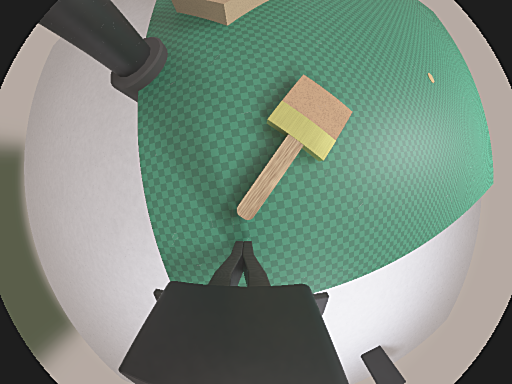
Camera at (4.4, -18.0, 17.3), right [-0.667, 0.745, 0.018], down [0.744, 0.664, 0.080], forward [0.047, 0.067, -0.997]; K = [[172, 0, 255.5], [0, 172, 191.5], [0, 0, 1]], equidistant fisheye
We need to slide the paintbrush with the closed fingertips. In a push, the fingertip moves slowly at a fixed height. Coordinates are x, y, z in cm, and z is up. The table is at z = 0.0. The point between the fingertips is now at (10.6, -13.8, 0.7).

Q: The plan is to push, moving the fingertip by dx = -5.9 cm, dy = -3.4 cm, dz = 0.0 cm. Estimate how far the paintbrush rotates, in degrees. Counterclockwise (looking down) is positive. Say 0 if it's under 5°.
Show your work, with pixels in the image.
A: The push goes from (243, 250) to (257, 185).
In the image, it goes mostly up.
The center of mass is at (300, 133).
The push's line passes left of the center of mass.
Pushing up, left of the center of mass, turns it clockwise.
Answer: -9
